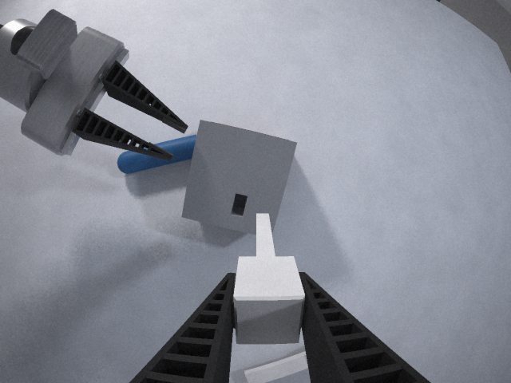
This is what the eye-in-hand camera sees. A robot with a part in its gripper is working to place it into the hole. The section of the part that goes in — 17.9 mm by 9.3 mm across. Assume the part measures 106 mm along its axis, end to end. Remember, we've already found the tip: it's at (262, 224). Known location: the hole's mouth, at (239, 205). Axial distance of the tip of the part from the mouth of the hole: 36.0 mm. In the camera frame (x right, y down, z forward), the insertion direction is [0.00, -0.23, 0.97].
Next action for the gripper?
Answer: Turn the part 14° clockwise, as seen from its back end. Shift the part 19.7 mm left and 3.1 mm to the near side. Then guide it straight in.
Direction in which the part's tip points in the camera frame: [0.00, -0.23, 0.97]
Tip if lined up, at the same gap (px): (236, 218)
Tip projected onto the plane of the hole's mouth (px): (261, 210)
